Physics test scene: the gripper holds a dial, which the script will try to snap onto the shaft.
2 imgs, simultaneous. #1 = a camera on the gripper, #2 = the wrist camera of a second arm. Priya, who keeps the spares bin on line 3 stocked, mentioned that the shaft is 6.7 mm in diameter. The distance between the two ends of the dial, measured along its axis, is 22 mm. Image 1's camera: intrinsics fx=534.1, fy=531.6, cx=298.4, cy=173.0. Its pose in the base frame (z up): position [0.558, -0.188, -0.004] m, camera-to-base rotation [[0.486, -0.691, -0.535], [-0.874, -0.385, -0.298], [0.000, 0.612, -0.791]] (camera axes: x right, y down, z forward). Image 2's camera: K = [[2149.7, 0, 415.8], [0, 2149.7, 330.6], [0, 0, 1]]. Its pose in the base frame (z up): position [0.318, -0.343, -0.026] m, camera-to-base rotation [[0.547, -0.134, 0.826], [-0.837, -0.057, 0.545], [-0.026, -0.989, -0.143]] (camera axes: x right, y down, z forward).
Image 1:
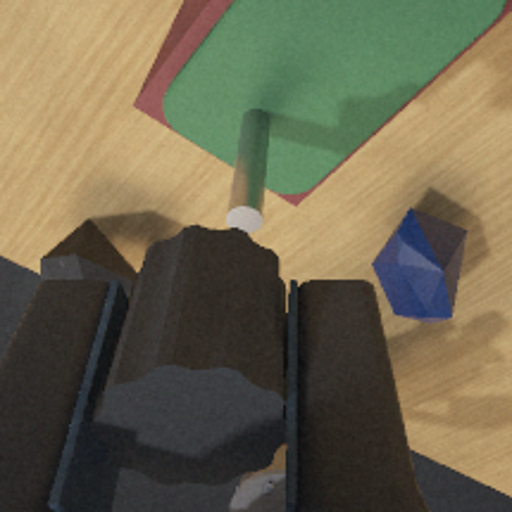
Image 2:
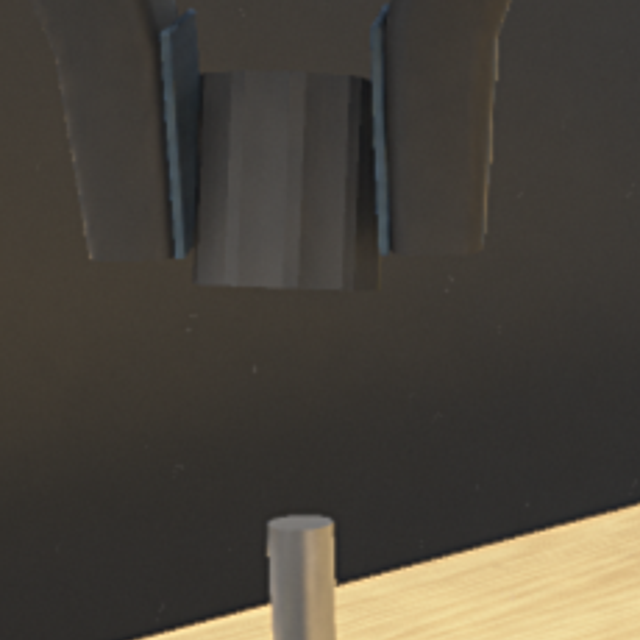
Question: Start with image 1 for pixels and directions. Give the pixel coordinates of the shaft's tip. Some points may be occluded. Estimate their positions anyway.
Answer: (244, 220)
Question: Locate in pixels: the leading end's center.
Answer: (211, 283)
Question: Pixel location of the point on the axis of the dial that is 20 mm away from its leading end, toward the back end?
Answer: (196, 412)
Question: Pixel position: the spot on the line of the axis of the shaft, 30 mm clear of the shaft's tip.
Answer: (227, 365)
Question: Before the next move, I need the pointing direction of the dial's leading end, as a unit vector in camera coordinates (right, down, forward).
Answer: [-0.06, -0.51, 0.86]
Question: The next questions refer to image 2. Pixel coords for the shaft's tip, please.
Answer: (300, 523)
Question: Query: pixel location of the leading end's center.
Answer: (285, 287)
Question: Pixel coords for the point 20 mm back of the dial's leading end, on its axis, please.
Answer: (292, 100)
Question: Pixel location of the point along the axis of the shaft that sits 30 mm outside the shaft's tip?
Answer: (290, 236)
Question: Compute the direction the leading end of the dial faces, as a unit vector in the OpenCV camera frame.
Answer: [-0.04, 1.00, 0.02]
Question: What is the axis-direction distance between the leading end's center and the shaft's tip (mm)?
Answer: 23.5 mm
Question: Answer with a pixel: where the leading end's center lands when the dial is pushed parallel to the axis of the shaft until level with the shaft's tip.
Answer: (293, 502)
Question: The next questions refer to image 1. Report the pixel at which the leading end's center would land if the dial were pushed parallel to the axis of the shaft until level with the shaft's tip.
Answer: (229, 178)
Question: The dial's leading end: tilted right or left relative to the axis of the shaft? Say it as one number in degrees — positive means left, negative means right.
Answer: 2
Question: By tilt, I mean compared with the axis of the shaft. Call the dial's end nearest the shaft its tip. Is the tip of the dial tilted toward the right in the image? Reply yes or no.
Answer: no
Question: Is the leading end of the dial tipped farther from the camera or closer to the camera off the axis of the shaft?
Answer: farther
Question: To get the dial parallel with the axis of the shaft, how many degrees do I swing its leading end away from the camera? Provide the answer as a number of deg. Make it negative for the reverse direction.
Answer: -8
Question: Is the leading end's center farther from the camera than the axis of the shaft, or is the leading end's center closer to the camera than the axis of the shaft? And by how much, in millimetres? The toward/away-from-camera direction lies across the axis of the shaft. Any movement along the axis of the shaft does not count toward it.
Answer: closer, 9.3 mm
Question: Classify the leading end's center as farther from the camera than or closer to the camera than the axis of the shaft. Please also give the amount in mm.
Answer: closer, 9.3 mm
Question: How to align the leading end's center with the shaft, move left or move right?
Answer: right
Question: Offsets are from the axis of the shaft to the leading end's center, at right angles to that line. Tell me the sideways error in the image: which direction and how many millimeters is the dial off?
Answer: Left, 3.7 mm
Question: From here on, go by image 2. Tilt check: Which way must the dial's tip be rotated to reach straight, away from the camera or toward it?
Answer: The tip must be rotated 7° away from the camera.
